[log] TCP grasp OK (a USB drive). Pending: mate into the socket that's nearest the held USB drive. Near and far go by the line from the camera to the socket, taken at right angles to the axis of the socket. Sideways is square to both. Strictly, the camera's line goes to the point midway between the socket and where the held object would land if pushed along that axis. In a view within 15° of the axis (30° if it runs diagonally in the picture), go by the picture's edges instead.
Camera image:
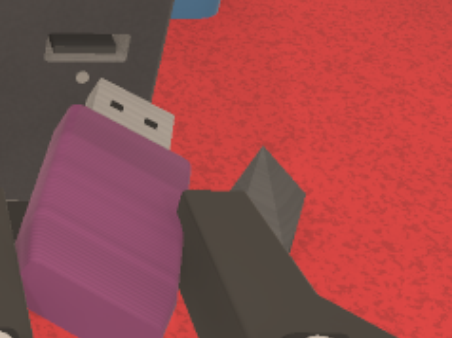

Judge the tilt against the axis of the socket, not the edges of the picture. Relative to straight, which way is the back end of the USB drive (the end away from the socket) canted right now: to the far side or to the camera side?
Camera side
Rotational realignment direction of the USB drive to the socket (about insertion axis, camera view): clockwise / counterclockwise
counterclockwise
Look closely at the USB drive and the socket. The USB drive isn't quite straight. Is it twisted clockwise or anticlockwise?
clockwise
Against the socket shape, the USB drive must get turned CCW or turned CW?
CCW
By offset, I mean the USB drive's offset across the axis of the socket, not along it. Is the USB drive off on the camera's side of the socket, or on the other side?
the other side
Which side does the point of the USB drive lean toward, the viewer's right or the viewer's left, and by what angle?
The viewer's right, 16.6°
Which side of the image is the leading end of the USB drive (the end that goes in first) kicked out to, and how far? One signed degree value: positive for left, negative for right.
-16.6°
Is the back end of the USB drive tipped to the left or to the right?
left
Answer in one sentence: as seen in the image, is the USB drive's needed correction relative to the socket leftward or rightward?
Its needed correction is leftward.
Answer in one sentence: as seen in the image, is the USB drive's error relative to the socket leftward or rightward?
Its error is rightward.
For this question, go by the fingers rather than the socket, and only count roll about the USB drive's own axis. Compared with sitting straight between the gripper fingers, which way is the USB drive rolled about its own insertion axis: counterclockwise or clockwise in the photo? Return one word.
clockwise
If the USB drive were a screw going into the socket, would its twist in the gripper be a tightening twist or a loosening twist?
It would be a tightening twist of 20.2 degrees.
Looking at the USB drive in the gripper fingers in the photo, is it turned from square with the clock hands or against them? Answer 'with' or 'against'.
with
